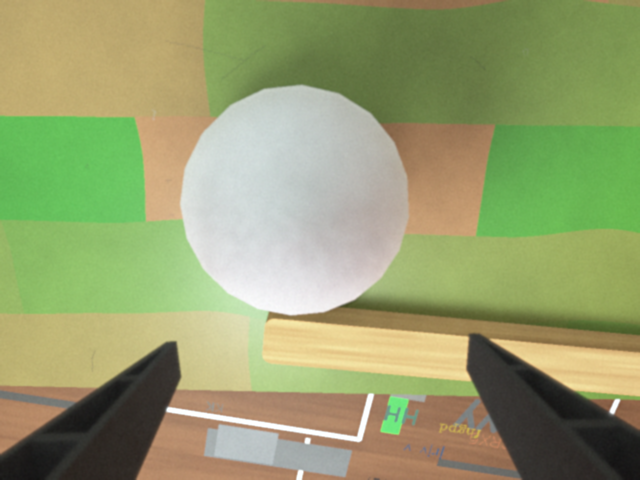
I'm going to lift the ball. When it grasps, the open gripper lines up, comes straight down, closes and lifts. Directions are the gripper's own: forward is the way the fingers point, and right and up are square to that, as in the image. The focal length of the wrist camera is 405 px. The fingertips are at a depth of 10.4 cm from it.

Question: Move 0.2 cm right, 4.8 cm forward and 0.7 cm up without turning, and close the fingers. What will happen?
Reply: A finger hits the ball on the way in.

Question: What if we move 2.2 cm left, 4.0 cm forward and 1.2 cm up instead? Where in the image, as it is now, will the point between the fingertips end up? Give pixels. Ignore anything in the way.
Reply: (257, 264)

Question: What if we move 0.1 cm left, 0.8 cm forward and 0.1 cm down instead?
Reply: (318, 344)

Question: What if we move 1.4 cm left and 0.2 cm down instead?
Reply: (268, 362)
